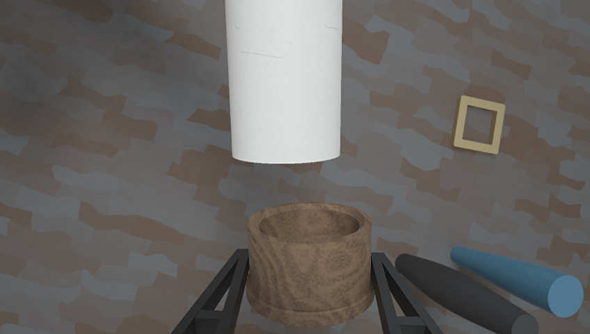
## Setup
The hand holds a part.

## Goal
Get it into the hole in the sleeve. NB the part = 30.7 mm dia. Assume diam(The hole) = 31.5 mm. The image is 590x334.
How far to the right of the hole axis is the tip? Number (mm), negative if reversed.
-6.2

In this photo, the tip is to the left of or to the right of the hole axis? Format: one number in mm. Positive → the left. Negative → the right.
6.2

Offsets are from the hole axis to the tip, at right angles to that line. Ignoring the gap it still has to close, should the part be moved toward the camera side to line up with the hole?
No

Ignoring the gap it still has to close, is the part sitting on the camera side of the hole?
Yes

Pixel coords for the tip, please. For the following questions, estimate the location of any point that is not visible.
(286, 153)

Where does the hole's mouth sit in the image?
(308, 219)

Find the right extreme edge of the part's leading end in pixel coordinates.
(339, 153)

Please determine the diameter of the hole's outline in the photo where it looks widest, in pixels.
101

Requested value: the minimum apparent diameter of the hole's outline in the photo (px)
34

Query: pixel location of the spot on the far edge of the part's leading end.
(287, 146)

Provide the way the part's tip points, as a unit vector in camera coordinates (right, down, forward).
[0.01, 0.98, 0.21]

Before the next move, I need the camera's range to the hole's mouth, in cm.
11.6 cm

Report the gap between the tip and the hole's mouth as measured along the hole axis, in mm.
21.7

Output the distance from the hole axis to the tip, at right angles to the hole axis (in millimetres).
8.0
